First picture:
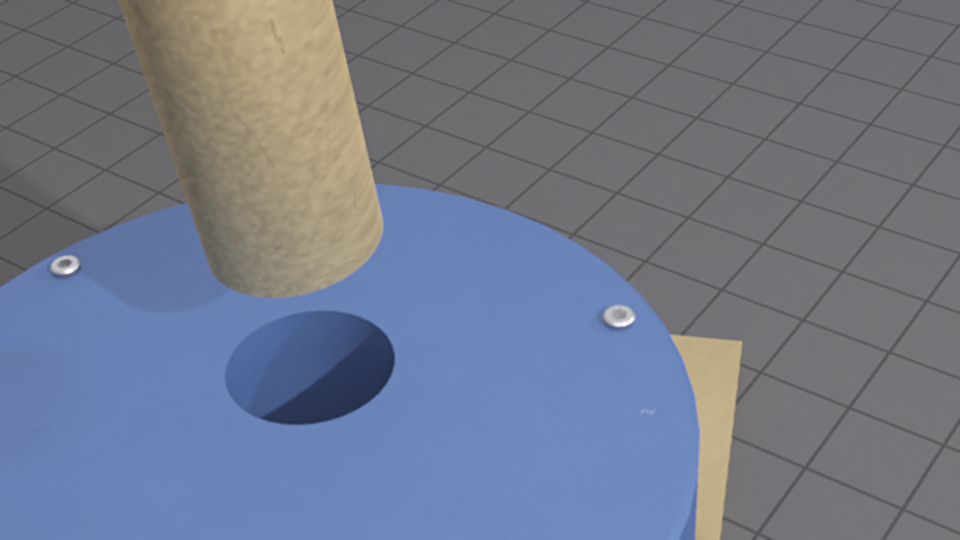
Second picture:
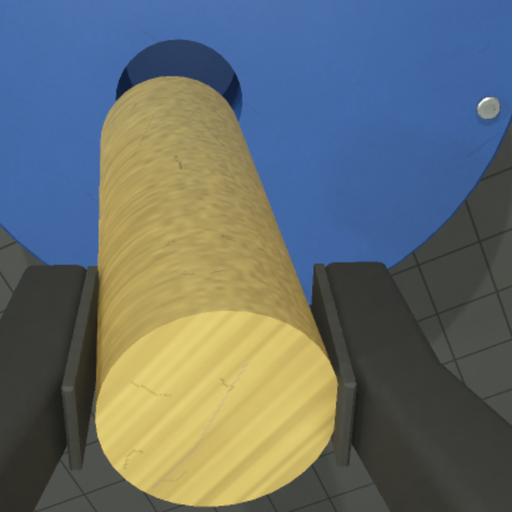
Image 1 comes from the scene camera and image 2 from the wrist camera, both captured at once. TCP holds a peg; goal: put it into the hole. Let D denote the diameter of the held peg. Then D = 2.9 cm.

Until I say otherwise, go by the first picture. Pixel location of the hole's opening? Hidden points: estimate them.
[310, 365]
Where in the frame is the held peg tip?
[295, 237]
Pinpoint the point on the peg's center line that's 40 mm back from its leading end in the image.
[234, 25]
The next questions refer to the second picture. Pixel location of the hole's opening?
[179, 102]
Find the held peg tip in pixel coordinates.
[171, 144]
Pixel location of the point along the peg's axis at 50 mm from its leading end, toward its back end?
[192, 262]
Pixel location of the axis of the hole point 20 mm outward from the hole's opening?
[177, 132]
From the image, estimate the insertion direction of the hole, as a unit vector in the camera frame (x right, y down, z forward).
[-0.02, -0.47, 0.88]
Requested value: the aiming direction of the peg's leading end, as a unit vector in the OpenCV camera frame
[-0.11, -0.47, 0.88]
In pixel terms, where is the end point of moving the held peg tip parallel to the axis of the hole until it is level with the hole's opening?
[173, 102]
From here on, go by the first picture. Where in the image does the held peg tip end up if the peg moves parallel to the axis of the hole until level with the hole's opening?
[316, 362]
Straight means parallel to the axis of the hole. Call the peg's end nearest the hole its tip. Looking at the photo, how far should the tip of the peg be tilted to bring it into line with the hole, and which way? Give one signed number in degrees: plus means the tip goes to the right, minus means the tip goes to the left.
-4.7°
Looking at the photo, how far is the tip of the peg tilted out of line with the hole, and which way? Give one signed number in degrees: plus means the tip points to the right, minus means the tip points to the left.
4.7°
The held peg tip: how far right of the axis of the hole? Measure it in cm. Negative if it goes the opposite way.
0.12
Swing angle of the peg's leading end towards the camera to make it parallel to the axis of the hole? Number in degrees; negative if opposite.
1.4
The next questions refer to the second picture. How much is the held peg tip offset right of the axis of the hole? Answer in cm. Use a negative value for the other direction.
-0.12
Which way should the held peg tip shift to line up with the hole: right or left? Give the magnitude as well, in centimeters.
right, 0.12 cm
